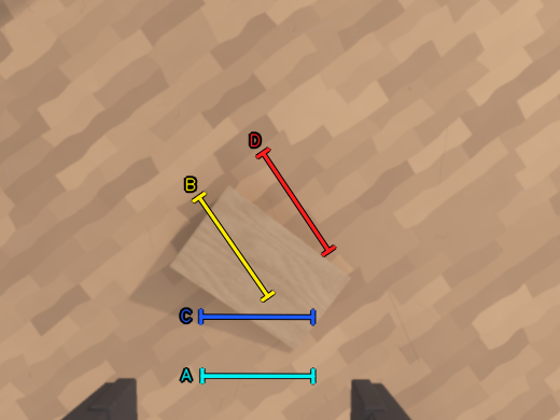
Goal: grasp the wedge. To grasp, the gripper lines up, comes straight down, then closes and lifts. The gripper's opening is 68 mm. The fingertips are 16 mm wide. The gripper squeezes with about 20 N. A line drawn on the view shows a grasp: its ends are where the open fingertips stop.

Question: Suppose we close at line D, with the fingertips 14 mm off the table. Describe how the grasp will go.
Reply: The fingers miss it, and close on air.
